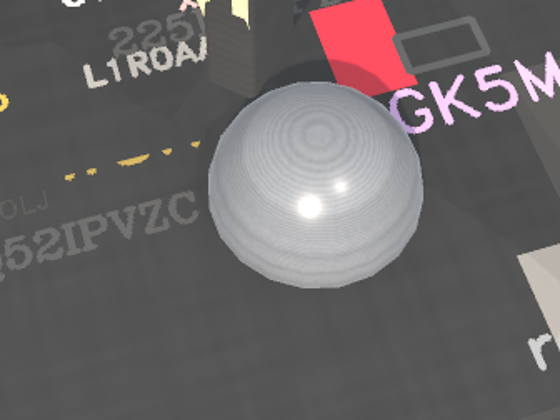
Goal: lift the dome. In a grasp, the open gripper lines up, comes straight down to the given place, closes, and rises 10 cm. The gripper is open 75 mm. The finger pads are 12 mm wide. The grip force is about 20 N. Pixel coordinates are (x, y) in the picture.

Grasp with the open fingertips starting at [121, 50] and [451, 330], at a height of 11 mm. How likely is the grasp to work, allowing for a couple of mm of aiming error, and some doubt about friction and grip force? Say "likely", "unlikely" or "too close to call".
too close to call
